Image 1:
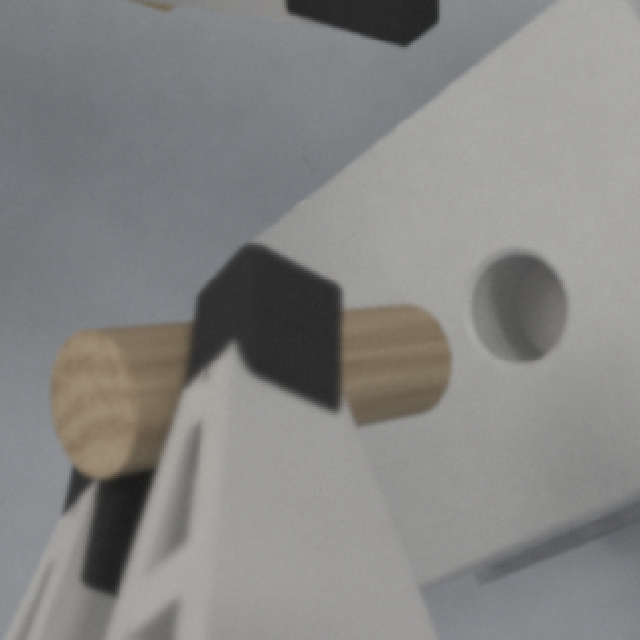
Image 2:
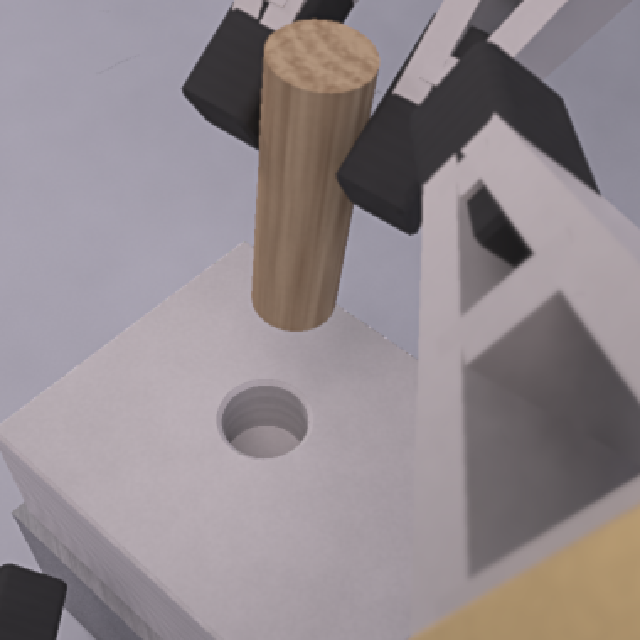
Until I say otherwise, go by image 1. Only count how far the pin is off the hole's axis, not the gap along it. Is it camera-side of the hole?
Yes.
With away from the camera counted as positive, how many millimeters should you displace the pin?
1.6 mm
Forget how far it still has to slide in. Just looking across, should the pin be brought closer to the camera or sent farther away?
farther away
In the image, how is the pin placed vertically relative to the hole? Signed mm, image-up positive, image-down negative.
-5.1 mm
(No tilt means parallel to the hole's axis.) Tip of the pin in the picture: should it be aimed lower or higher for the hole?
lower
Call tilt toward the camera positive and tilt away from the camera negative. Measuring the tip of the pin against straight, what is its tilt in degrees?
+3.2°
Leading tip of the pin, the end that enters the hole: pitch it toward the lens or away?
Away
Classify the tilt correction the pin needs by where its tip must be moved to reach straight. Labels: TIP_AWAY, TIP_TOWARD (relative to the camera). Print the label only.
TIP_AWAY
